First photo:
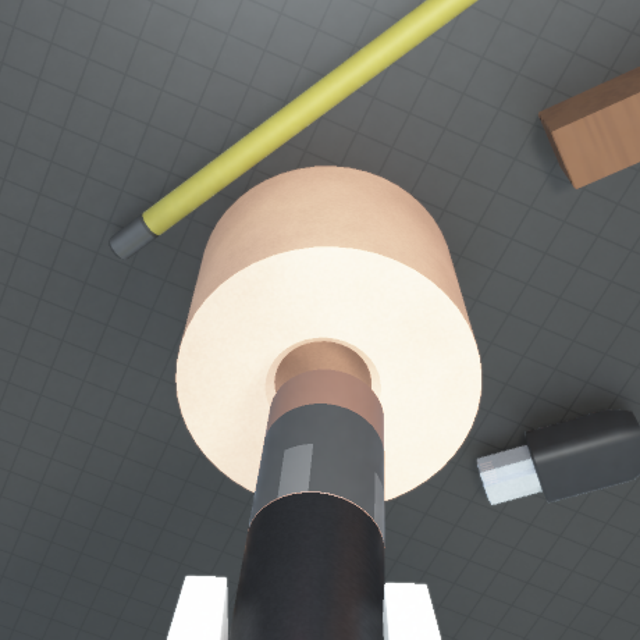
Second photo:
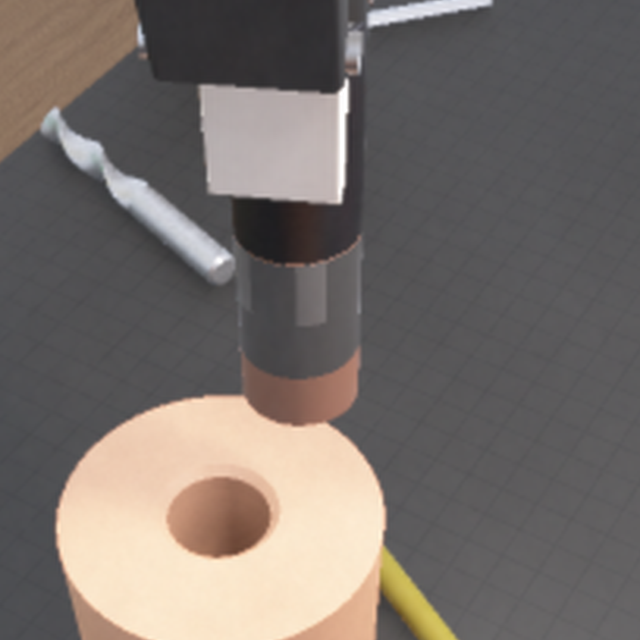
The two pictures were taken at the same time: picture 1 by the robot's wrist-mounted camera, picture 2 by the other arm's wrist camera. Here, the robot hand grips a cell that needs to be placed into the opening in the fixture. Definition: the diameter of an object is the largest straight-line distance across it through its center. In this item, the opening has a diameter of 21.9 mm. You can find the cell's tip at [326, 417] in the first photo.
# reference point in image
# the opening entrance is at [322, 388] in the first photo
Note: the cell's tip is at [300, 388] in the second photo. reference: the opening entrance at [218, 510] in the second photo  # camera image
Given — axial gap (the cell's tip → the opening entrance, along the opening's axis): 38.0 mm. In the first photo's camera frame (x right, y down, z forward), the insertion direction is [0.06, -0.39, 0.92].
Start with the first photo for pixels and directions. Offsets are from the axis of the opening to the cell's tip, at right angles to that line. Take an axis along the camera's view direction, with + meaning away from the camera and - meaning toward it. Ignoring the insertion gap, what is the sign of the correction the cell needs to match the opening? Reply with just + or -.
+

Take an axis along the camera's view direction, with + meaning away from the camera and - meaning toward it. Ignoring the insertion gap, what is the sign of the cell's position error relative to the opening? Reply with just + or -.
-

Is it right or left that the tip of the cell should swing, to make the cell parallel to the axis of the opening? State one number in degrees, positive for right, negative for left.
-3

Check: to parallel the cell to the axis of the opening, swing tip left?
yes

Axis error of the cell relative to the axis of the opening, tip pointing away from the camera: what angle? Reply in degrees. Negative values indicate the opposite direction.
-1
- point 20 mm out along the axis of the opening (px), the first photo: [323, 440]
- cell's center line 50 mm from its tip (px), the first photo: [308, 624]
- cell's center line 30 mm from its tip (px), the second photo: [298, 249]
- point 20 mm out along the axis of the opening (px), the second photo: [213, 444]
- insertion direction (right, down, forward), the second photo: [0.02, 0.56, 0.83]
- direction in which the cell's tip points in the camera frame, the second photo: [0.03, 0.61, 0.79]
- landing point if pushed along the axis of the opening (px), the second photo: [300, 520]
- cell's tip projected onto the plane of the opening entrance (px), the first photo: [325, 319]

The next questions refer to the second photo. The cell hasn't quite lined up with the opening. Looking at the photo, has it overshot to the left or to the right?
It has overshot to the right.

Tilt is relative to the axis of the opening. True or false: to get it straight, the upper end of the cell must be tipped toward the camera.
True

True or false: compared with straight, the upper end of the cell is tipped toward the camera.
False

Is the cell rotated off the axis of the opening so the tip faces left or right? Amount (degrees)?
right, 1°
